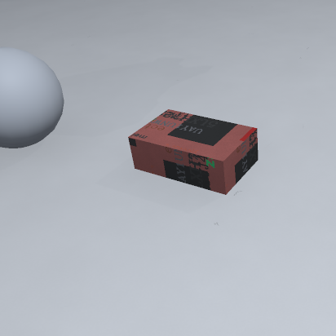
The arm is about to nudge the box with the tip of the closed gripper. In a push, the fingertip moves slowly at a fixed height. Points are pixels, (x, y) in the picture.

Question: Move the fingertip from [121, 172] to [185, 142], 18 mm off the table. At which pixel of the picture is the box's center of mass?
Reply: [194, 148]

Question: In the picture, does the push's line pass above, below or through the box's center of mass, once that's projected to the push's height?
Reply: Through it

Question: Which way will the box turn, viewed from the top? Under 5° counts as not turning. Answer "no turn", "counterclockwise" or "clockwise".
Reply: no turn
